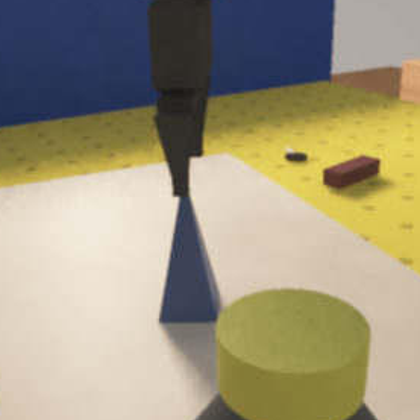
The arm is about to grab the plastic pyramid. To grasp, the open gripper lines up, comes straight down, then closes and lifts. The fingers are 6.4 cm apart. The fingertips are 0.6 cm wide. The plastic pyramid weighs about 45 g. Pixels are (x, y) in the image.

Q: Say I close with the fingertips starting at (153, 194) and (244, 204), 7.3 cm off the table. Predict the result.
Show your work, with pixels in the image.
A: Way in: clear.
Between the pads: nothing. They close 0.8 cm to the side of it.
Answer: The fingers miss it, and close on air.
